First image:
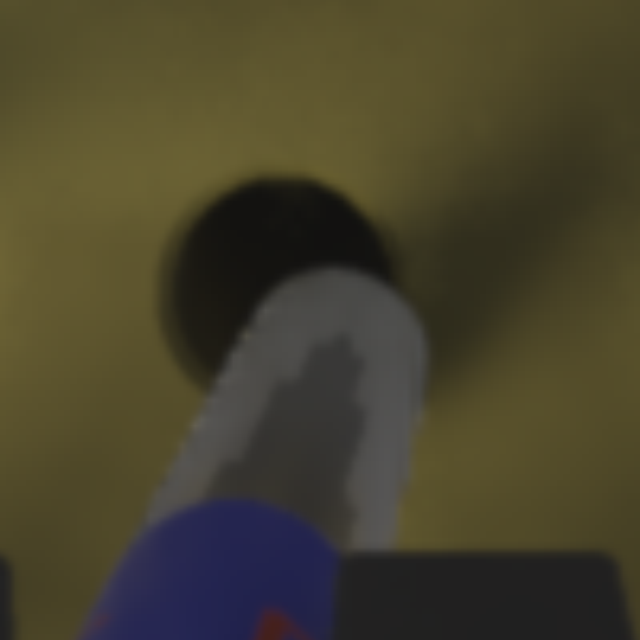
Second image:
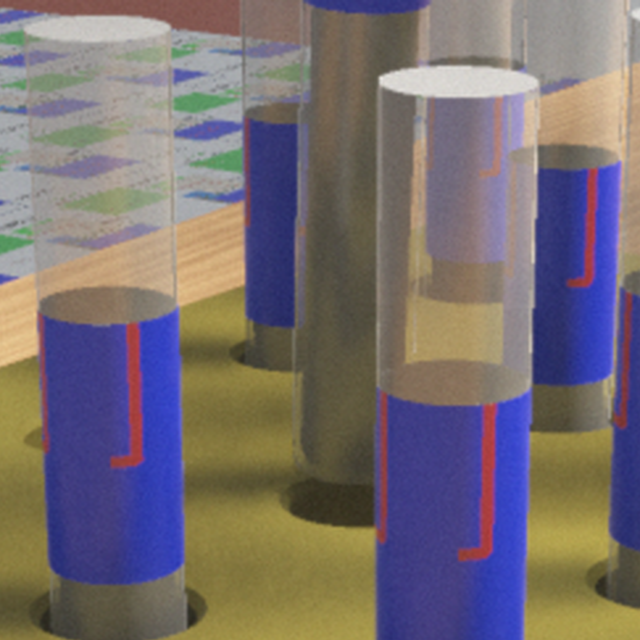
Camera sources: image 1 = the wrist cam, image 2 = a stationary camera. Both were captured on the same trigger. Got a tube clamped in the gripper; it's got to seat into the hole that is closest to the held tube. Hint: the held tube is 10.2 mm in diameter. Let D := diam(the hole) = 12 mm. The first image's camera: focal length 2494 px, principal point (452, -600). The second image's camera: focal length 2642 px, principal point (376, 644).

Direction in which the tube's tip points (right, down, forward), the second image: [-0.04, 0.90, 0.43]
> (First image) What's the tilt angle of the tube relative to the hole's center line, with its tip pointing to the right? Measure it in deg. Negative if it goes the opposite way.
+3
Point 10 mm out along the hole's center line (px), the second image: (359, 386)
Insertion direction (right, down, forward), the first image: [0.00, 0.10, 0.99]
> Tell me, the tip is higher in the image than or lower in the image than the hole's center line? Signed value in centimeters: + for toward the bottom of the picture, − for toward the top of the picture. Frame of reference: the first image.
+0.34
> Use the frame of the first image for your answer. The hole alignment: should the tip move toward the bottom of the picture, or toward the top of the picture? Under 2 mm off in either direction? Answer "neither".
Up
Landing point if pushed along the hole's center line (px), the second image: (350, 481)
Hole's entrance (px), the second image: (359, 499)
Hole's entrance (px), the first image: (281, 291)
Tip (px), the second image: (350, 464)
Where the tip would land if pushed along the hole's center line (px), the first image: (336, 356)
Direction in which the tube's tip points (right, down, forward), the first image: [0.05, 0.12, 0.99]
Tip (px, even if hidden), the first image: (335, 364)
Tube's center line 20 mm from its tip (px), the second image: (357, 239)
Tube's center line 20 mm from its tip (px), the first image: (292, 480)
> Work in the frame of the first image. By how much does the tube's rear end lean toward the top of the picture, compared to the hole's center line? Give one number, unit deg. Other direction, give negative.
+1
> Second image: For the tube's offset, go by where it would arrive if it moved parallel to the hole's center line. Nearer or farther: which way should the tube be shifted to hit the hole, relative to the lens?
Nearer
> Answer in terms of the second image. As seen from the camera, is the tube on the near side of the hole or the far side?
far
